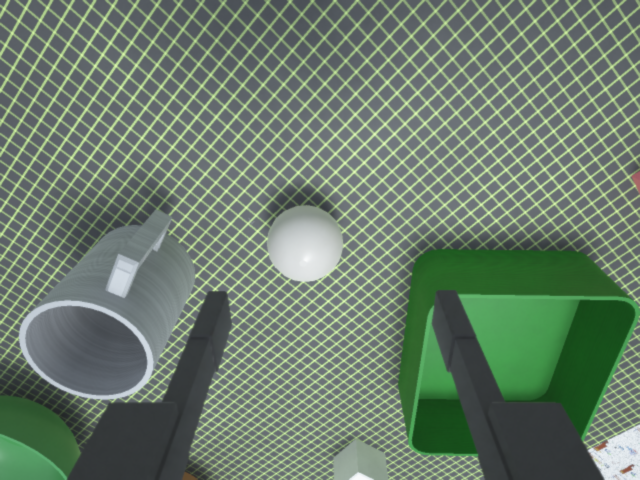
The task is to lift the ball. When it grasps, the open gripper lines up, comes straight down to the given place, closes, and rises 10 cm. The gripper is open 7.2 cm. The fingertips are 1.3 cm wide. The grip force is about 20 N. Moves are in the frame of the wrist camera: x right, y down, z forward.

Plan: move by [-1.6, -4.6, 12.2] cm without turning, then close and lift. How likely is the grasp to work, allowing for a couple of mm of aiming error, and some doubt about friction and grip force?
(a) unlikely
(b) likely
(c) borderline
a

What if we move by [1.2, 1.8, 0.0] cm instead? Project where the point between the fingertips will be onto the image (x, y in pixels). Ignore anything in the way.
[365, 359]

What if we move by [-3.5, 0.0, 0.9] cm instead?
[236, 304]

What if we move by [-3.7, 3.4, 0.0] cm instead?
[225, 404]
